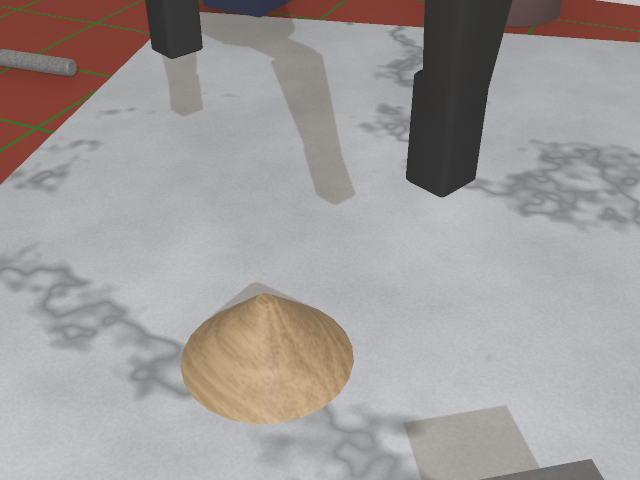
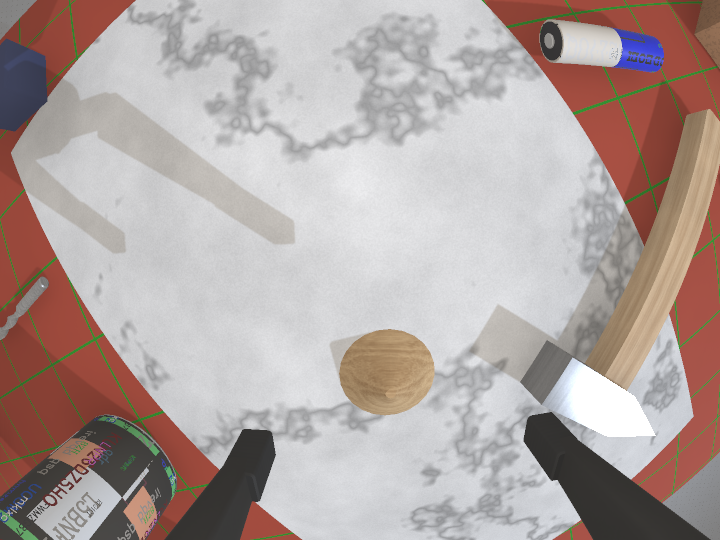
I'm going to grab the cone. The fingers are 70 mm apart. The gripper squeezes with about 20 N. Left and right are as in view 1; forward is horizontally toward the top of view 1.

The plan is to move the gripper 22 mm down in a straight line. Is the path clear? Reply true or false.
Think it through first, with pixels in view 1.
Path of the gripper's tip: (288, 104) to (290, 195)
Height above the table: 65 mm to 43 mm
Nothing is in the way.
Answer: true
